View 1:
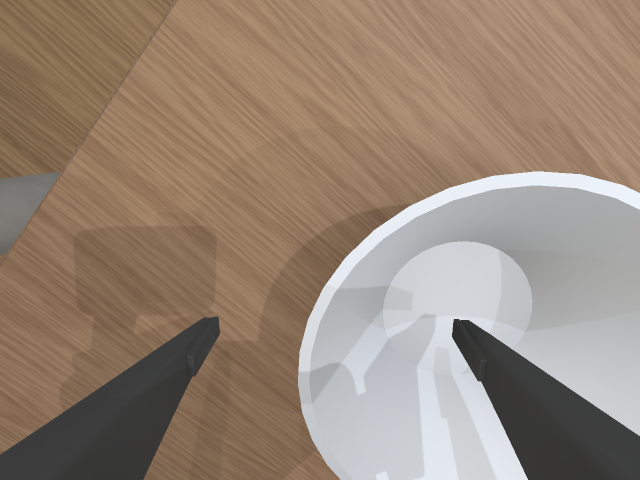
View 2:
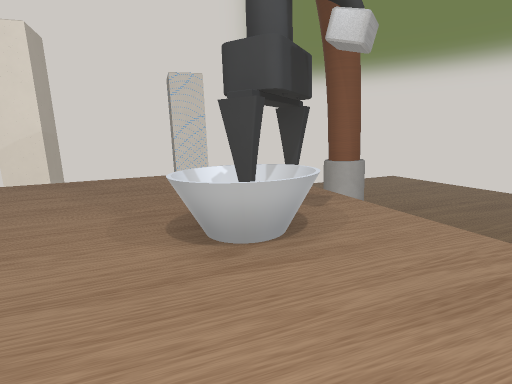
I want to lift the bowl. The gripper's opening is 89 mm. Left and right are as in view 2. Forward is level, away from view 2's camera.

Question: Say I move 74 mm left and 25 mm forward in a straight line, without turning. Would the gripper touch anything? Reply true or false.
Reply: true
